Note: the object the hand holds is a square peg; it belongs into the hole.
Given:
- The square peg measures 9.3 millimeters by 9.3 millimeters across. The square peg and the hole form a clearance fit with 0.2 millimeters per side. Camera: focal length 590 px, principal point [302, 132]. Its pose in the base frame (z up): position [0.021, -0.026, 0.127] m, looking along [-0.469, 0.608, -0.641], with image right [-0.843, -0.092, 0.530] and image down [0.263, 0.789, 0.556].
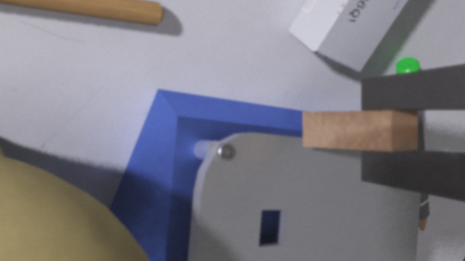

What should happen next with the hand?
Tilt the square peg's tail end 2° away from the camera, pivoting on its leading end. Turn it 6° clockwise, as seen from its tail end. Move the square peg 27.8 mm down in the image and 5.0 mm towards the camera. Then guide it straight in.
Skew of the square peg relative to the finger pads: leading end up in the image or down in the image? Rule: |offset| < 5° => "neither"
neither
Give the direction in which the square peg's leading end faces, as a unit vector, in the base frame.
[0.18, 0.51, -0.84]
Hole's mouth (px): [274, 228]
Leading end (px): [315, 128]
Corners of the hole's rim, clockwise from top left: [261, 210], [288, 209], [286, 245], [258, 246]
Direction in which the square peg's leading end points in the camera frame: [-0.65, -0.02, 0.76]
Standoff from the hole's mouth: 6.3 mm
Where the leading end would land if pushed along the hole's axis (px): [300, 128]
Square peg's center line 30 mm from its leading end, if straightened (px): [405, 131]
